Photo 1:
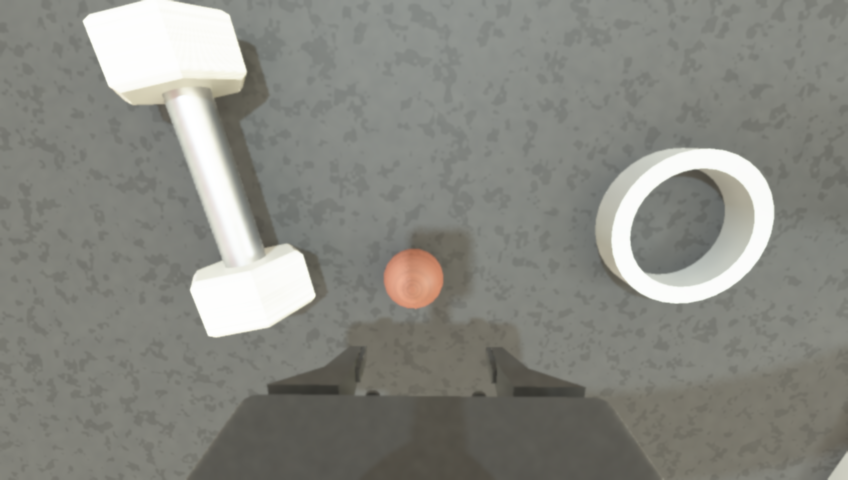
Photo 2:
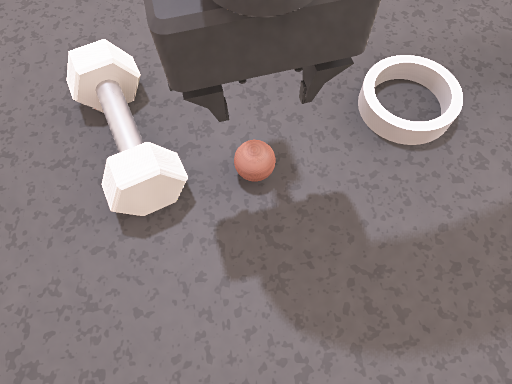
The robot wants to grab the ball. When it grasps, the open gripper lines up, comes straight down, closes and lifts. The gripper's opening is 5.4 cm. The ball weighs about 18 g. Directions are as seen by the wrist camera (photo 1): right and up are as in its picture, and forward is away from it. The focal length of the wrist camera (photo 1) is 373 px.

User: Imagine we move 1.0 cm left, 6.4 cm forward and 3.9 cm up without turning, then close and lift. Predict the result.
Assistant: It slips out as the fingers close.
